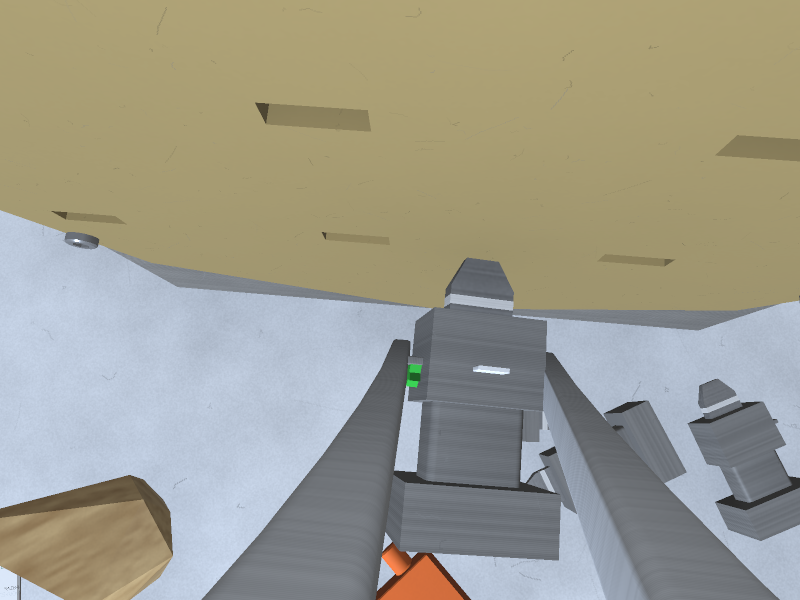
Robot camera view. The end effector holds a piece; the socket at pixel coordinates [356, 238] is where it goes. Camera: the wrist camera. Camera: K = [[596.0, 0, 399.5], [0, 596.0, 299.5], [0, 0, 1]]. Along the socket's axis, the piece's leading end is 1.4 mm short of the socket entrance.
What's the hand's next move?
Roll the piece 12 deg anticlockwise, as seen from its back end. Move the piece 23.9 mm to the left and 3.2 mm toward the viewer. Then guide it straight in.
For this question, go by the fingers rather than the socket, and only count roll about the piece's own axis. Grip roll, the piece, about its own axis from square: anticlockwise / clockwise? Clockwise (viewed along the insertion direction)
clockwise
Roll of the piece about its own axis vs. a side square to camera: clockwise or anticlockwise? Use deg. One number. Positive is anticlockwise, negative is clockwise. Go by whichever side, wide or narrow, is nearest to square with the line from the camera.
-16
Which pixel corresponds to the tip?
(481, 261)
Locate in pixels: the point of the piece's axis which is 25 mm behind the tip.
(472, 392)
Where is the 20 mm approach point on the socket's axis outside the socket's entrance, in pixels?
(344, 344)
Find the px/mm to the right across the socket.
5.3
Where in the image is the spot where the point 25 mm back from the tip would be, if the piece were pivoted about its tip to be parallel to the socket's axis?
(472, 392)
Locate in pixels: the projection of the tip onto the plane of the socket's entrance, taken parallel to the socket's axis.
(481, 254)
